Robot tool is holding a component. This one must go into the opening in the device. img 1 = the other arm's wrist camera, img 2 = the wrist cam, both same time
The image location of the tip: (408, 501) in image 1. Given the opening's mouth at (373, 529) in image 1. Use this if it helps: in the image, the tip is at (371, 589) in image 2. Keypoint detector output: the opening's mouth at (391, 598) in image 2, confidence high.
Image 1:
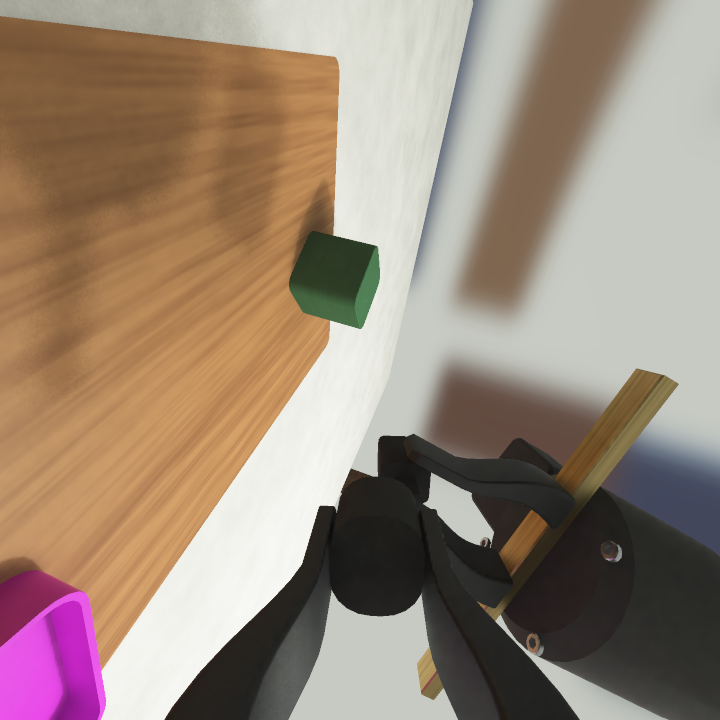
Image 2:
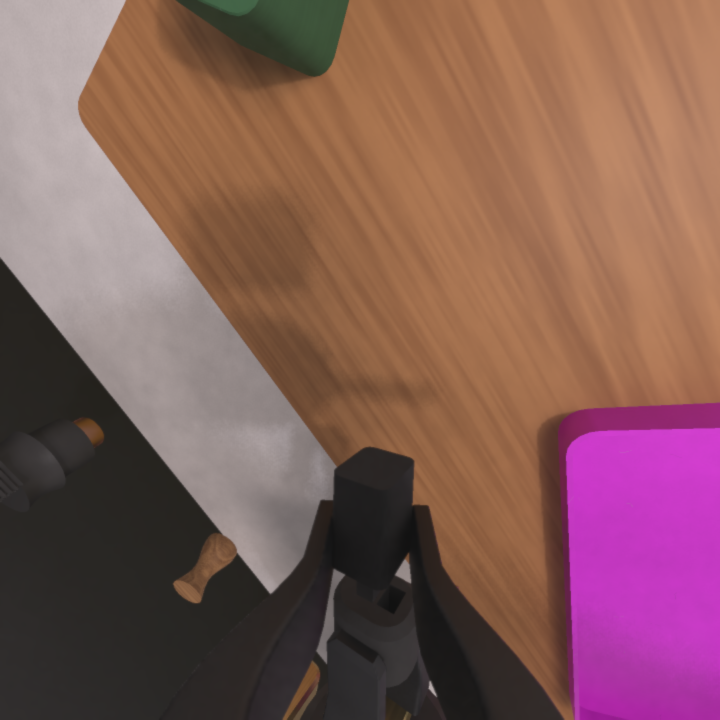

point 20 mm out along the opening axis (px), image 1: (375, 484)
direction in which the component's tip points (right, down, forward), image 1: [0.00, 0.19, -0.98]
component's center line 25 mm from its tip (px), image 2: (374, 487)
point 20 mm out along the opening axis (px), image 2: (393, 531)
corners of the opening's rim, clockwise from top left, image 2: (389, 583), (406, 592), (393, 614), (376, 604)
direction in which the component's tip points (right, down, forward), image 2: [-0.03, 0.98, 0.21]
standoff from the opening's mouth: 11.5 mm
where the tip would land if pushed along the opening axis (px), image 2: (370, 629)
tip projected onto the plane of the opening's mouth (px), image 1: (412, 529)

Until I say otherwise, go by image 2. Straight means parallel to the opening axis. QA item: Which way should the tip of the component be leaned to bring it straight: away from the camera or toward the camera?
The tip should be leaned 2° away from the camera.

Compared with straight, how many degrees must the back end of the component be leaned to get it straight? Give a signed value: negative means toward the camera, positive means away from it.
-2°

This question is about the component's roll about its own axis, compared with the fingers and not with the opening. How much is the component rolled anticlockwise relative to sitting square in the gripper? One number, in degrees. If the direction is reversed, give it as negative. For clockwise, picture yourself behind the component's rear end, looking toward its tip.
-28

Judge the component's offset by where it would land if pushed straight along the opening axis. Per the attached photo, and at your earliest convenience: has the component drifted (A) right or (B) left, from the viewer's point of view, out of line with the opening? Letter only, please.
B

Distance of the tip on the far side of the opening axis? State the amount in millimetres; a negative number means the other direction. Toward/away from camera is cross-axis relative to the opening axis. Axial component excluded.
-8.0

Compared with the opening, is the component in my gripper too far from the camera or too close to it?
It's too close to the camera.
